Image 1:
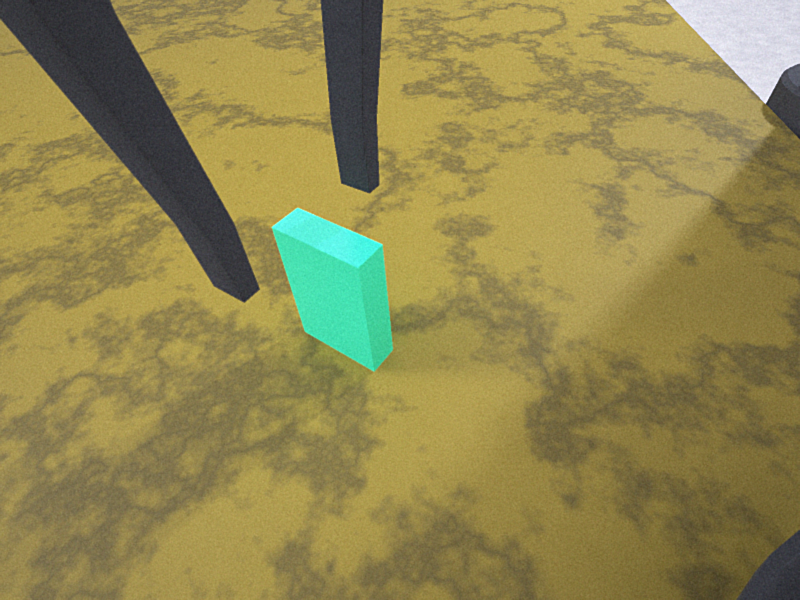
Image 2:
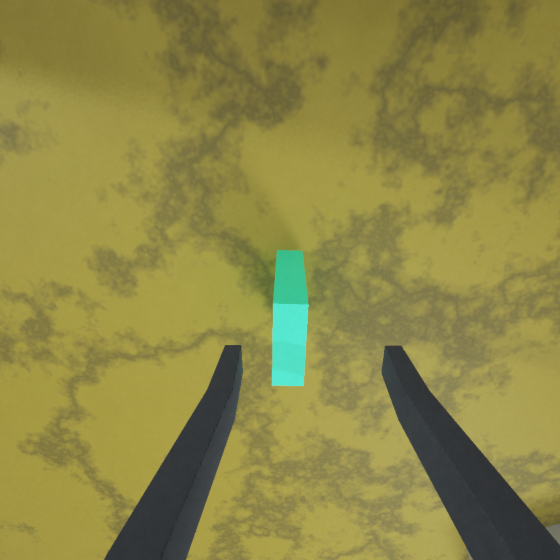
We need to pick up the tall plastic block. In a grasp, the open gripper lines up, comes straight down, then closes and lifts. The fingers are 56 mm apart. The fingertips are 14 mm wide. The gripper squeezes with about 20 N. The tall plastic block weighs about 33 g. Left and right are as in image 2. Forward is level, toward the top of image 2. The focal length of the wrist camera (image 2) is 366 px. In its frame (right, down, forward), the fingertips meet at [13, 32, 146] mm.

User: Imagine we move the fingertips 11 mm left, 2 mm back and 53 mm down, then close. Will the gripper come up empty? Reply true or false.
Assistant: false

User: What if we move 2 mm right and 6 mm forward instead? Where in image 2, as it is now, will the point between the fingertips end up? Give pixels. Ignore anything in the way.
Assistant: [318, 346]

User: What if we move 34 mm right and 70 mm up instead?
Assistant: [482, 552]
